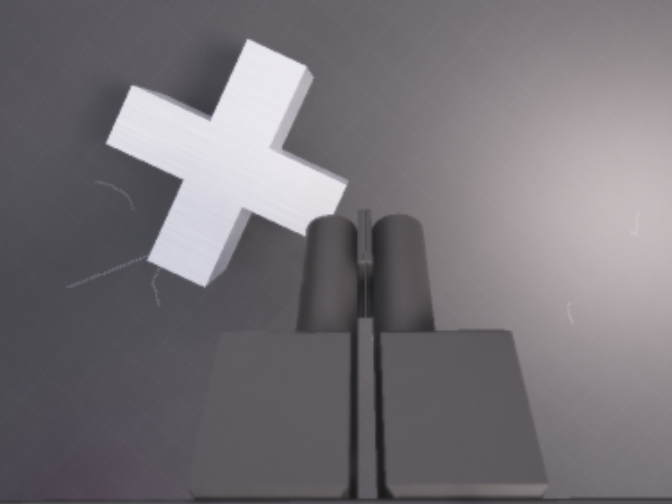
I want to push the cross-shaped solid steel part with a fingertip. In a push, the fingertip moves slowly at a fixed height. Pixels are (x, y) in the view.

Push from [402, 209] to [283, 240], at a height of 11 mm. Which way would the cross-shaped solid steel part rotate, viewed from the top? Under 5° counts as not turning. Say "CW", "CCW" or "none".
CW
